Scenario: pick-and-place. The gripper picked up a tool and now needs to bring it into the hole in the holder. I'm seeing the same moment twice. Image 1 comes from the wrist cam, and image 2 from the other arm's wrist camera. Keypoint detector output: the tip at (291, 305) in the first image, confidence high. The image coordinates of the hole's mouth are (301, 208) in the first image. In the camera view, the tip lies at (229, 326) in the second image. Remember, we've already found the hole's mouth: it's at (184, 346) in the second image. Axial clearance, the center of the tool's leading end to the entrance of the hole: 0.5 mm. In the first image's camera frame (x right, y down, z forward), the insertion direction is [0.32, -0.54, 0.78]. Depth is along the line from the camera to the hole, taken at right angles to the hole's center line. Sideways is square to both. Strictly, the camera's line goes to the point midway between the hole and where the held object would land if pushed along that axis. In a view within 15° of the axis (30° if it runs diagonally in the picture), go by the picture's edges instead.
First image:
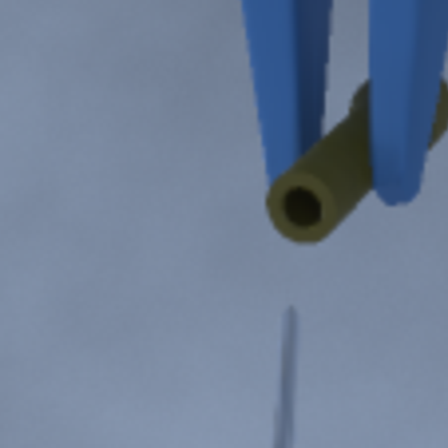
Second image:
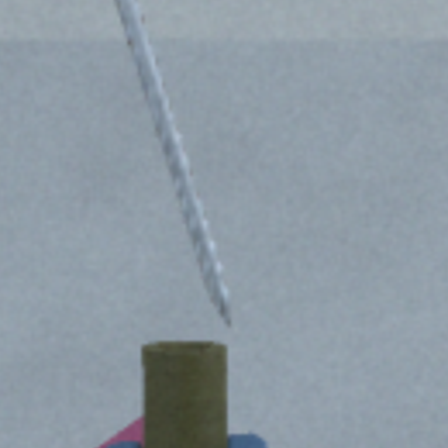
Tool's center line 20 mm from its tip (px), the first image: (285, 406)
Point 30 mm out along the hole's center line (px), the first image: (177, 327)
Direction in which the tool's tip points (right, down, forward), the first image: [-0.01, -0.63, 0.77]
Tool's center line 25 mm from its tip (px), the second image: (149, 74)
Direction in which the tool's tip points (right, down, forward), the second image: [0.30, 0.95, 0.05]
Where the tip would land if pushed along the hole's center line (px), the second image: (229, 331)
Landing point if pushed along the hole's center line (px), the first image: (292, 303)
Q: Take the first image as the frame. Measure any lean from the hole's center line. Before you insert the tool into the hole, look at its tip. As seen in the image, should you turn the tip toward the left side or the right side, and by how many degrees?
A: The right side, 17 degrees
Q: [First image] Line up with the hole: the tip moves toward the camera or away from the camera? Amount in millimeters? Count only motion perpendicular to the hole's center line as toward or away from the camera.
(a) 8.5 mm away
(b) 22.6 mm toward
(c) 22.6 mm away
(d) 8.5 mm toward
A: d
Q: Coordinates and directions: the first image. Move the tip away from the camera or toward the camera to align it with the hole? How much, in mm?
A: Toward, 8.5 mm
